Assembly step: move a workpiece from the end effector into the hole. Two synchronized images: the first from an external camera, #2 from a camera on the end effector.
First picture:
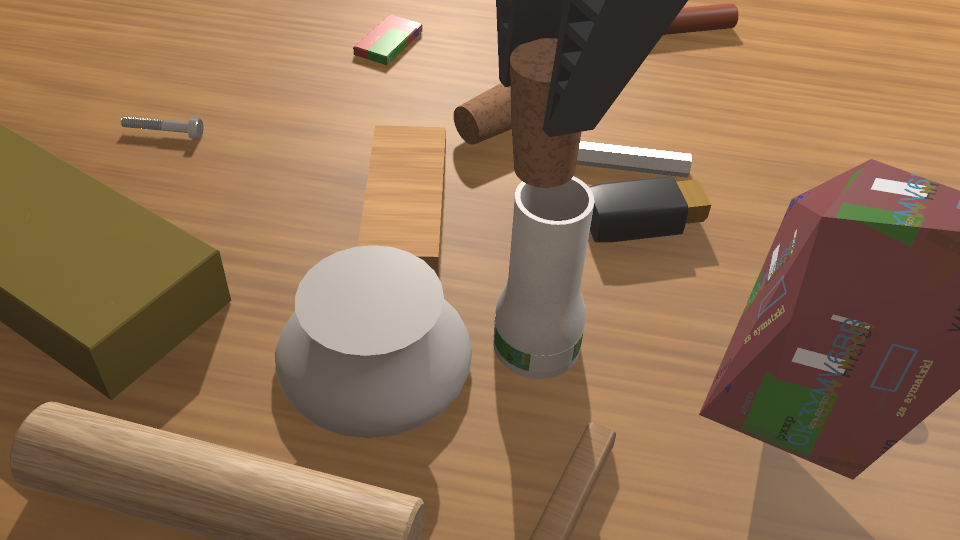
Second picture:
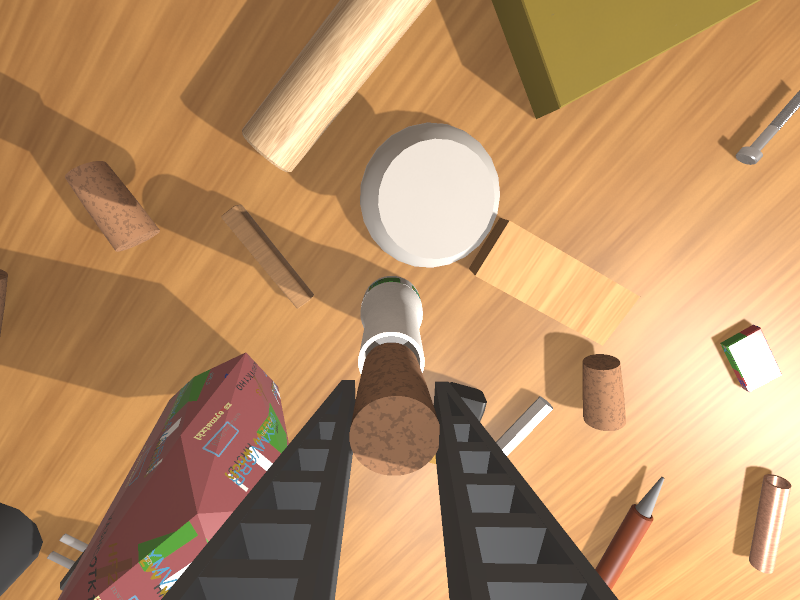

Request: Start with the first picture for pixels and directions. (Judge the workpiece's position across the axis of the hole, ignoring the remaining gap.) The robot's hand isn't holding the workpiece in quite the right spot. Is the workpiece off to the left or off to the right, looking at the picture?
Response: It's off to the left.

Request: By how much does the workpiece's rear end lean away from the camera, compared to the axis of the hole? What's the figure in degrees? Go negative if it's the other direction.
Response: 0

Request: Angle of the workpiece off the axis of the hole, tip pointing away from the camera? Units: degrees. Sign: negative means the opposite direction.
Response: 0

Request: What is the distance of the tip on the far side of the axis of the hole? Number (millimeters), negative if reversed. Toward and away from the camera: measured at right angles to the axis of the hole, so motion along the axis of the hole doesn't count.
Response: -3

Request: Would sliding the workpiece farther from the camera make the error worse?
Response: No
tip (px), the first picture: (544, 168)
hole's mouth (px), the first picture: (554, 197)
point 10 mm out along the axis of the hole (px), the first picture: (557, 172)
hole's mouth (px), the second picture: (391, 362)
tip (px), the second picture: (390, 367)
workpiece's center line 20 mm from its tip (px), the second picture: (392, 398)
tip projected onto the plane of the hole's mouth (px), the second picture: (391, 350)
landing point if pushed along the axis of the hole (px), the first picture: (541, 202)
